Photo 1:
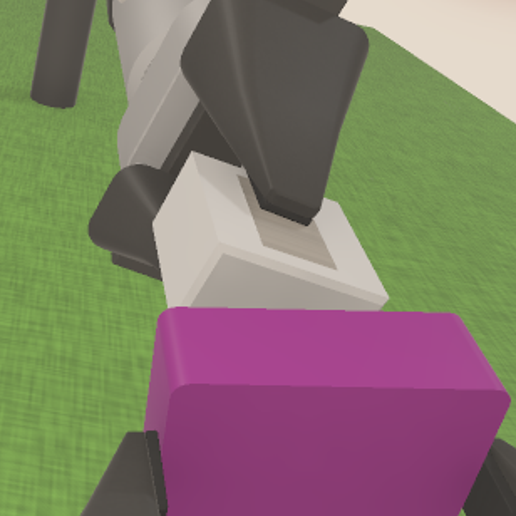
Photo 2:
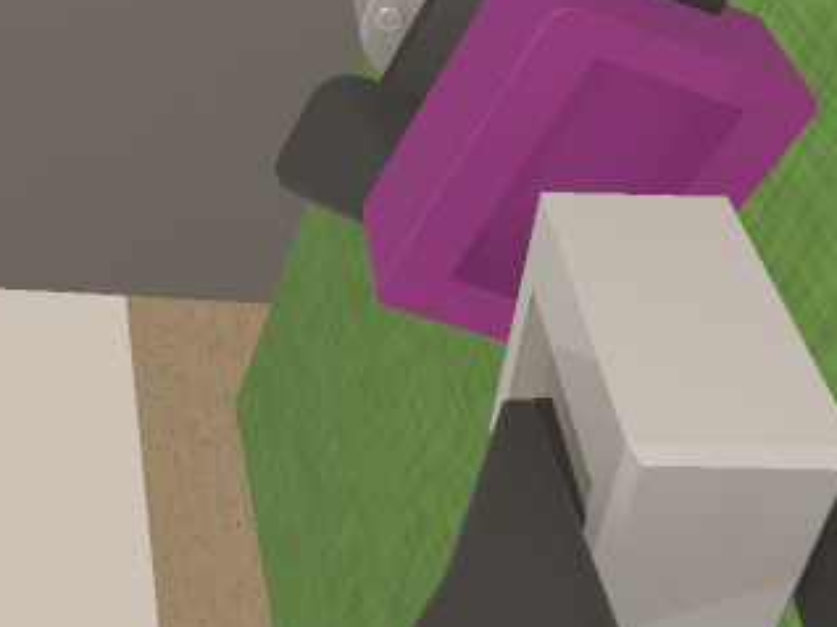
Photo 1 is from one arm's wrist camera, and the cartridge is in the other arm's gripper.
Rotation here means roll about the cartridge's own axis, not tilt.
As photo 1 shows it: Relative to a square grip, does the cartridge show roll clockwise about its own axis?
No
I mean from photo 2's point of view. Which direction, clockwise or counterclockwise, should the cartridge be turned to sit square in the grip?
Counterclockwise
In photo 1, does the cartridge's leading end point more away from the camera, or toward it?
Toward
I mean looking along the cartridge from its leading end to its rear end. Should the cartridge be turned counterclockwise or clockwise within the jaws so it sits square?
Clockwise
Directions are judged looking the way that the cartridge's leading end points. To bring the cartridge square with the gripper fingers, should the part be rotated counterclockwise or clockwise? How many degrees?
2° counterclockwise
